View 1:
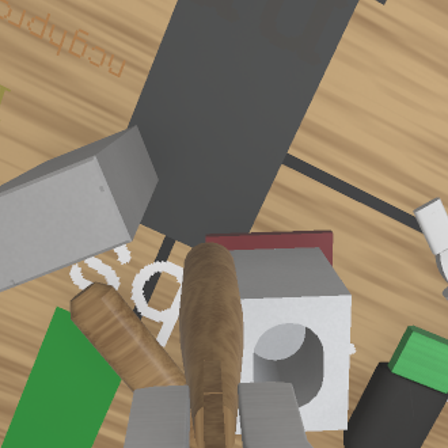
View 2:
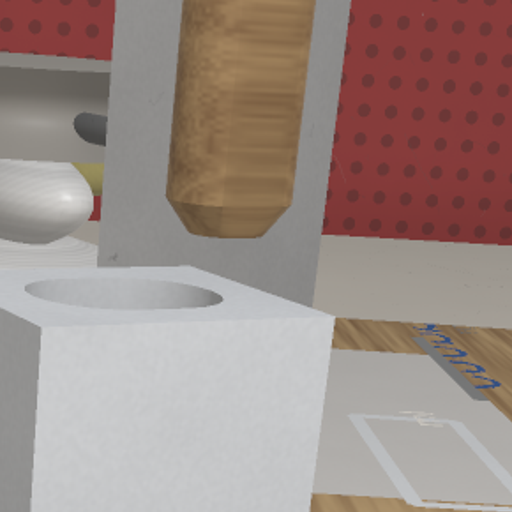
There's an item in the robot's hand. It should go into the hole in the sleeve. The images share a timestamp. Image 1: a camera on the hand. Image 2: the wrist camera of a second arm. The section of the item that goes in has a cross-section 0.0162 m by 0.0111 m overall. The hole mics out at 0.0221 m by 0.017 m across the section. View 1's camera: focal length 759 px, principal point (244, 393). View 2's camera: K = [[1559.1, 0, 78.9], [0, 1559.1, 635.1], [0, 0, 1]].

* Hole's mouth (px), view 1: (288, 367)
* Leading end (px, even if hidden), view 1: (209, 274)
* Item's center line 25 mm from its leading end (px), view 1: (210, 306)
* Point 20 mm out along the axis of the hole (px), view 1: (298, 400)
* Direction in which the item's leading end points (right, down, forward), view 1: [-0.05, -0.38, 0.92]
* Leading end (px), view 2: (225, 233)
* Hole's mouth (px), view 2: (124, 293)
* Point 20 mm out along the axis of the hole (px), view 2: (140, 96)
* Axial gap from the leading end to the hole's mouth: 3.2 mm
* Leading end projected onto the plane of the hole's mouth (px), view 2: (222, 260)
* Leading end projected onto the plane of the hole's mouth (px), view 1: (209, 271)

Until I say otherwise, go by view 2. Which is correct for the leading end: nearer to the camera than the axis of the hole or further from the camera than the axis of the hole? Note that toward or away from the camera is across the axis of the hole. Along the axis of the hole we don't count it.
Further

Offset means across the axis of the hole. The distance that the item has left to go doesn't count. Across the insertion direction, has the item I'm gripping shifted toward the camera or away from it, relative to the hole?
It has shifted away from the camera.

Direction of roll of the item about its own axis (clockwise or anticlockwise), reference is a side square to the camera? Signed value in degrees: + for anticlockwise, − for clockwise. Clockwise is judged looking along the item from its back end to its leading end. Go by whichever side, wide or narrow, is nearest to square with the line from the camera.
33

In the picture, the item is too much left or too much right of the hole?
Too much right

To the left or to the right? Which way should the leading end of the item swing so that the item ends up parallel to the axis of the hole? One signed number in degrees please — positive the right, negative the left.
0

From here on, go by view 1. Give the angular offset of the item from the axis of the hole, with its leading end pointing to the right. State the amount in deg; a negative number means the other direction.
0
